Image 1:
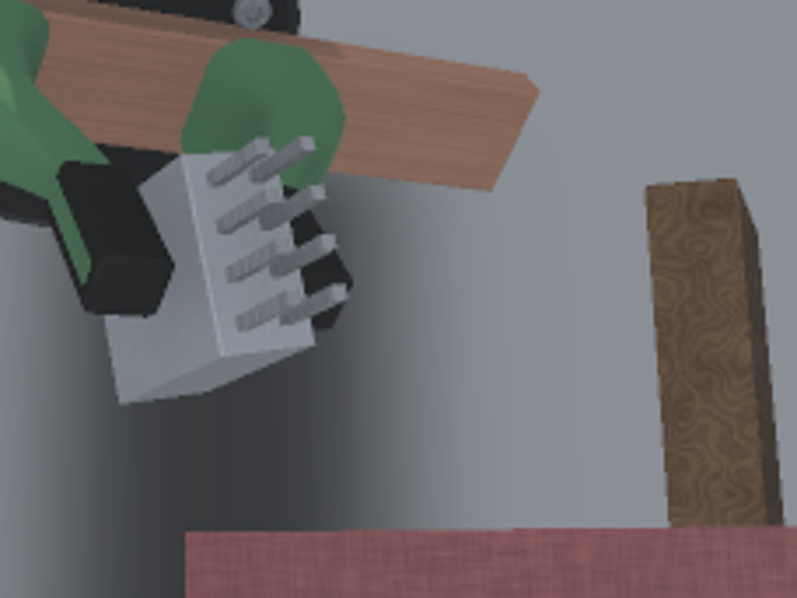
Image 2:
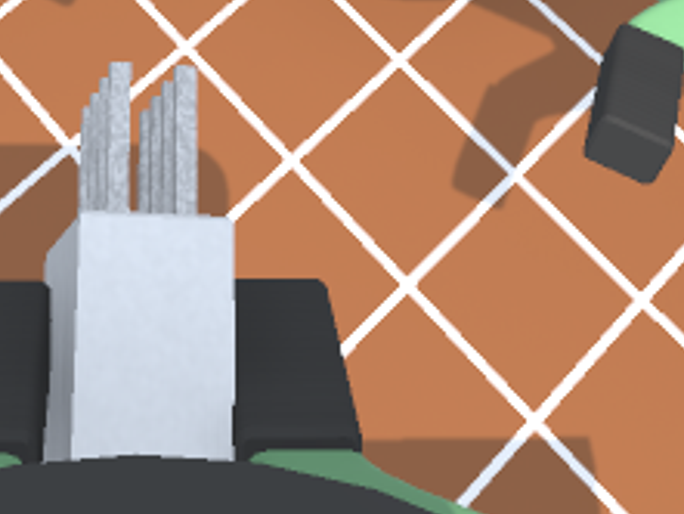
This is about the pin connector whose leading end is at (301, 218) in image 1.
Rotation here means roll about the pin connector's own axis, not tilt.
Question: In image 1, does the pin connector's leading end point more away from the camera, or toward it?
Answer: toward
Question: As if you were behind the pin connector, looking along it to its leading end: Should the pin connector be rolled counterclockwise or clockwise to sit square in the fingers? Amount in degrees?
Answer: 10 deg counterclockwise
